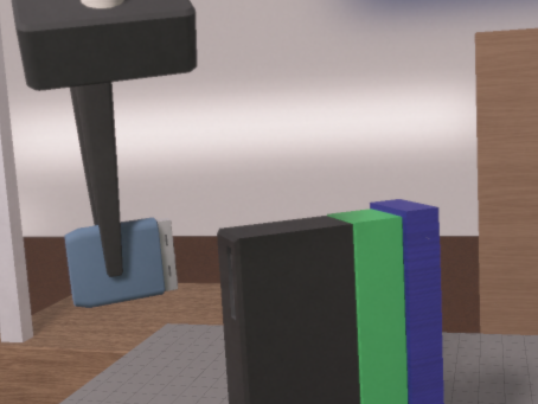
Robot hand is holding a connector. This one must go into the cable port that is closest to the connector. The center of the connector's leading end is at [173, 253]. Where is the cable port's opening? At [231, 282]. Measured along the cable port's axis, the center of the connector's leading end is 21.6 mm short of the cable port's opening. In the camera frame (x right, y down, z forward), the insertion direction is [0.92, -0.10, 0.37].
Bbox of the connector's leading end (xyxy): [167, 217, 178, 289]
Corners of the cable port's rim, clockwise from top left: [226, 245], [230, 247], [235, 320], [231, 316]
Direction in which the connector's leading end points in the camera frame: [0.92, -0.13, 0.38]
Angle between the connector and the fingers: 90.0 deg
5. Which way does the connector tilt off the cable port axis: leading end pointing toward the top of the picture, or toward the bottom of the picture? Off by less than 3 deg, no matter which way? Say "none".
none
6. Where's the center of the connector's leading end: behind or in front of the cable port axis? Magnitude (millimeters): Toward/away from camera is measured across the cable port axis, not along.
Behind, 13.8 mm
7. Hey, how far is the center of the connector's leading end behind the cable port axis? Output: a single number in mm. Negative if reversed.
13.8
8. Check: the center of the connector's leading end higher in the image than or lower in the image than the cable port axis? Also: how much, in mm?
Higher, 17.0 mm
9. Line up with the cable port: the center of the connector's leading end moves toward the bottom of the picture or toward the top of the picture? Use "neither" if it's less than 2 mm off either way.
Down
